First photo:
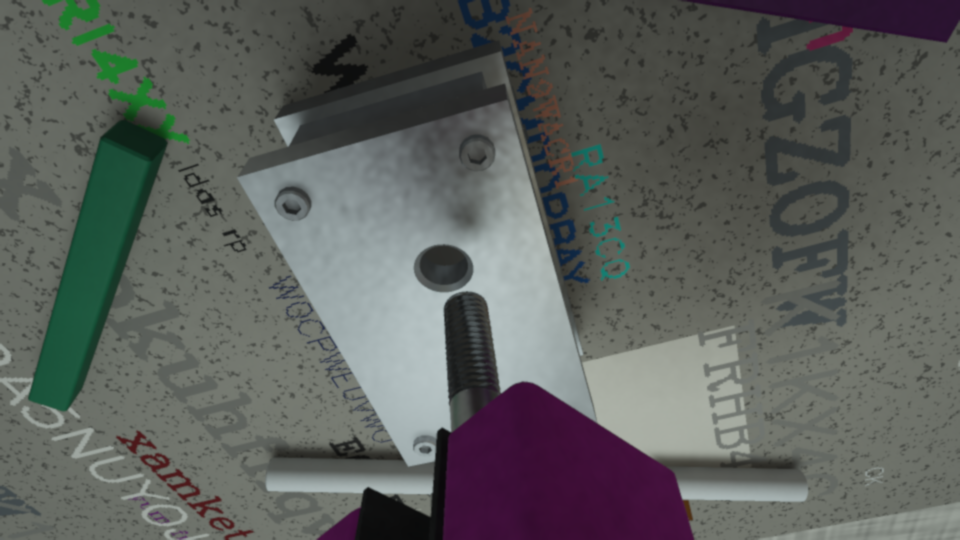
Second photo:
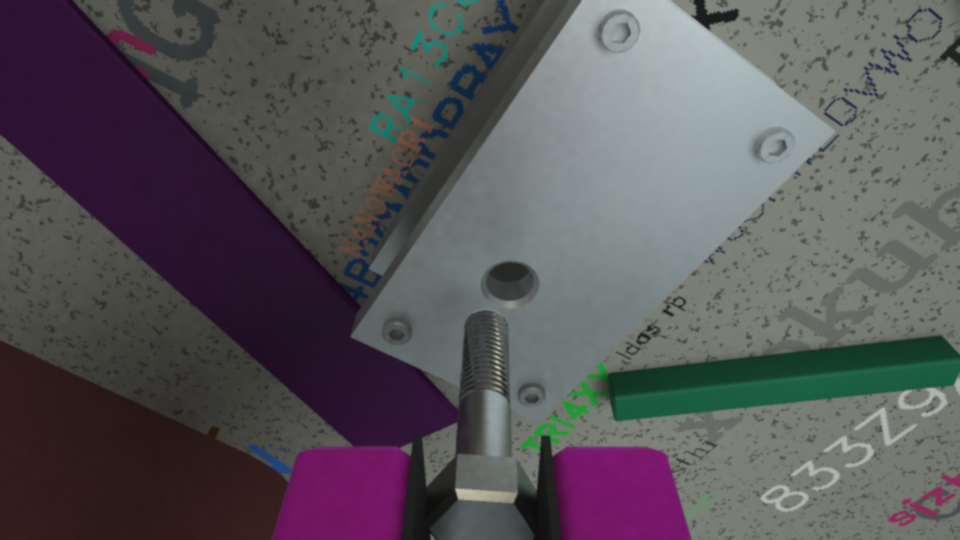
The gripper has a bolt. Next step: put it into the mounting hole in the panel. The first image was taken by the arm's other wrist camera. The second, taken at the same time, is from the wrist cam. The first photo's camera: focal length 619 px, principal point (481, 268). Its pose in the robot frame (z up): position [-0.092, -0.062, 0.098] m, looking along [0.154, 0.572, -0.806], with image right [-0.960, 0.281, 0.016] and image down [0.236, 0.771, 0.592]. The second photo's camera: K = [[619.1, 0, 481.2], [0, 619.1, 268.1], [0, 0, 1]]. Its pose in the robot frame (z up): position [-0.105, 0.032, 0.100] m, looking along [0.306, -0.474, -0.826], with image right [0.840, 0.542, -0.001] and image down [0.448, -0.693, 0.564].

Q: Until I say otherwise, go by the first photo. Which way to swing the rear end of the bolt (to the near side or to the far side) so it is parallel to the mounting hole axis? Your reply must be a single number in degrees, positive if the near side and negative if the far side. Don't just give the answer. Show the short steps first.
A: Tip at (465, 307)
10 mm back along its center line: (471, 364)
If it were straight, that would be at (465, 361)
The difference has a component of 2.4 px to the far side
At about 6.09 px/mm, that's 2.4 / 6.09 = 0.4 mm
Its rear end leans asin(0.4 / 10) = 2° that way, so its tip points to the near side
Final answer: 2

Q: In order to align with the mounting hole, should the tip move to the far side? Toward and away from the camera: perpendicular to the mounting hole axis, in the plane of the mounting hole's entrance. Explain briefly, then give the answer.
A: The first photo: tip at (465, 307), mounting hole at (443, 269)
The second photo: tip at (486, 326), mounting hole at (510, 285)
Let g be the gap along the axis, d the offset away from the first photo's camera, and s the offset to the right in the first photo
s ≈ 3.2 mm
In the first photo it looks 4.8 mm out along the axis: 0.59 g + 0.8 d - 0.02 s = 4.8
In the second photo it looks 5.3 mm out along the axis: 0.59 g - 0.45 d - 0.68 s = 5.3
Solving: g = 11.1 mm, d = -2.1 mm
Final answer: yes

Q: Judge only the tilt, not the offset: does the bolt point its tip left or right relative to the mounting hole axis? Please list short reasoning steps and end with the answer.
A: Tip at (465, 307)
10 mm back along its center line: (471, 364)
If it were straight, that would be at (465, 361)
The difference has a component of 6.5 px right
At about 8.5 px/mm, that's 6.5 / 8.5 = 0.8 mm
Its rear end leans asin(0.8 / 10) = 5° that way, so its tip points left
Final answer: left

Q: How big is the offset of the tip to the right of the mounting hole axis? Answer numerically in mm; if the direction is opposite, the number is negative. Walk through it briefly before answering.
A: Tip at (465, 307), mounting hole at (443, 269)
Gap along the axis ≈ 11.1 mm
Pushed straight in, it lands at (465, 257)
Its miss has a component of 21.9 px right
Scale that way ≈ 6.87 px/mm
Offset = 21.9 / 6.87 = 3.2 mm
Final answer: 3.2
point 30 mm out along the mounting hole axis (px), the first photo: (434, 434)
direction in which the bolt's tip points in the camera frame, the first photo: [-0.09, -0.62, 0.78]
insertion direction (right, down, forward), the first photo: [-0.02, -0.59, 0.81]
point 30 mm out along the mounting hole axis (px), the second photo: (520, 445)
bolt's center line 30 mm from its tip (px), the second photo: (482, 515)
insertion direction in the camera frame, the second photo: [0.00, -0.56, 0.83]
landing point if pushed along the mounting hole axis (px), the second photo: (485, 278)

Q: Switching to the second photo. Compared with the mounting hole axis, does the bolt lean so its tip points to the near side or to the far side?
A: far side

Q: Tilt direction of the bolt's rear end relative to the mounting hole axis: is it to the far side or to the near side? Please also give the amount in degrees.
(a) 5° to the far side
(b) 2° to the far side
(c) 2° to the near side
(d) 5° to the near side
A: d

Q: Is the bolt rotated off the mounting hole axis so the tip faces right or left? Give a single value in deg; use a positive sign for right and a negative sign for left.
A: 1
